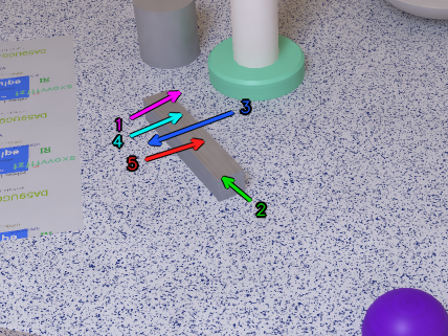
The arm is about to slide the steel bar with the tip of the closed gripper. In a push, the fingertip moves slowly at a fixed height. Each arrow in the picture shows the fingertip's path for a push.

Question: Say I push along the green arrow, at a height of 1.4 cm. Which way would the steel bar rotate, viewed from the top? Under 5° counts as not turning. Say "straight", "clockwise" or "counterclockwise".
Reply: straight
